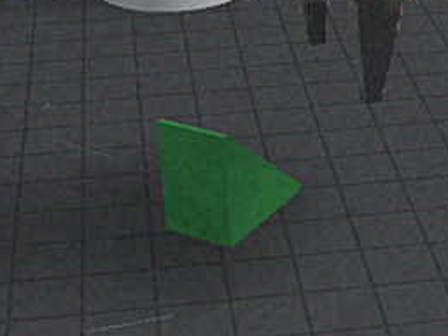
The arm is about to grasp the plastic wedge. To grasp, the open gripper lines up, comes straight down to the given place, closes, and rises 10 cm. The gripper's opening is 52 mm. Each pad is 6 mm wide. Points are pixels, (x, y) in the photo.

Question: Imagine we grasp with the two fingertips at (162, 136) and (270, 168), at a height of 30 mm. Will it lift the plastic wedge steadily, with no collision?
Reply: Yes.
